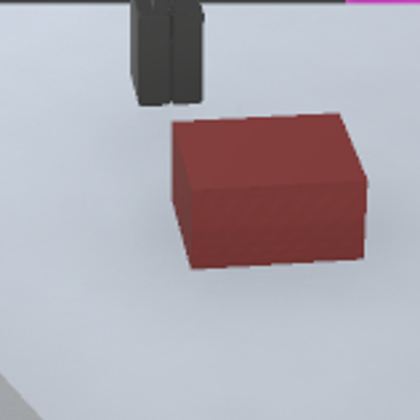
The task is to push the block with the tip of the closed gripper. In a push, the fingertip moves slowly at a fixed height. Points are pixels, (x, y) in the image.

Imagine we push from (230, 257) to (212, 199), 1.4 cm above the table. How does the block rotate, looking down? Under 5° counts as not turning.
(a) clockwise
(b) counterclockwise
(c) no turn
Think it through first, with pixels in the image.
In the image, it goes mostly up.
The center of mass is at (266, 189).
The push's line passes left of the center of mass.
Pushing up, left of the center of mass, turns it clockwise.
Answer: a
